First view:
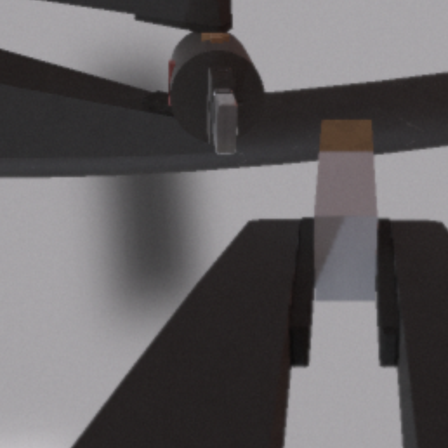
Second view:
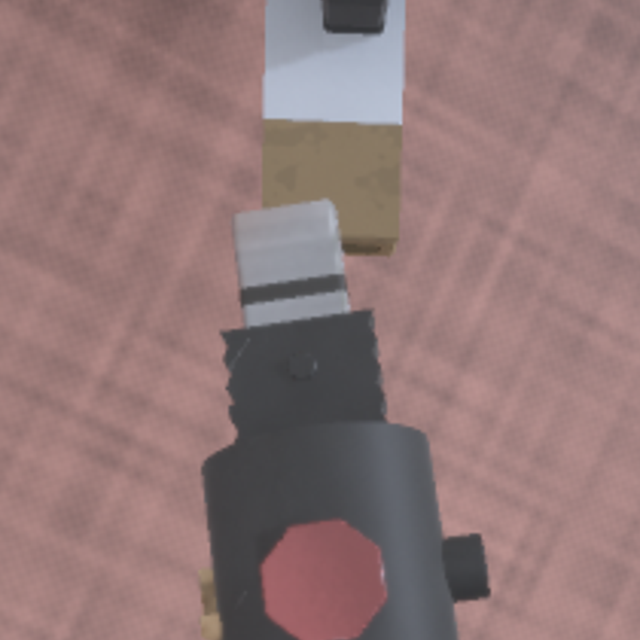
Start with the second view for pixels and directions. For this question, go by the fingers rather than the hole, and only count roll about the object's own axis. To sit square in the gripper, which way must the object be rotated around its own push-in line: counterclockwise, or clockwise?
It must be rotated clockwise, by 4.3 degrees.

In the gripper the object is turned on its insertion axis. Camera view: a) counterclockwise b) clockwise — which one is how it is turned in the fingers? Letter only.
a

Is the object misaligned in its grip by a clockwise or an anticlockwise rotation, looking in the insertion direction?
Anticlockwise

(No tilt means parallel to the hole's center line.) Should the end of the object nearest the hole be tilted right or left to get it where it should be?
right

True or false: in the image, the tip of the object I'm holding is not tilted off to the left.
False

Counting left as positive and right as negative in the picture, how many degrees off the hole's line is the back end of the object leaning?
-8.5°

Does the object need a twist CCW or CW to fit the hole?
It needs a 4.9° twist CW.

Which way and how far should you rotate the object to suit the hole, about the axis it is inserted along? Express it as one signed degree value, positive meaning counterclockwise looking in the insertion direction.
-4.9°

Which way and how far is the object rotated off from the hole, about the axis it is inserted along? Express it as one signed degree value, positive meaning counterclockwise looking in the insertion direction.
+4.9°

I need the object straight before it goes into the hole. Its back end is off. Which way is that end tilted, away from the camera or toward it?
Toward the camera.

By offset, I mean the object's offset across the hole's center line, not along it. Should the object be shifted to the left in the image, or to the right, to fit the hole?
It should be shifted to the right.

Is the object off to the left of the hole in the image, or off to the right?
It's off to the left.

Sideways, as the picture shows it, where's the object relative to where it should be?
Too far left

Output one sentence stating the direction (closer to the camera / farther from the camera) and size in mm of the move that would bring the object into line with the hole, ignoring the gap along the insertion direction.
Move it 16.5 mm farther from the camera.

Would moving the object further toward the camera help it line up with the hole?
No
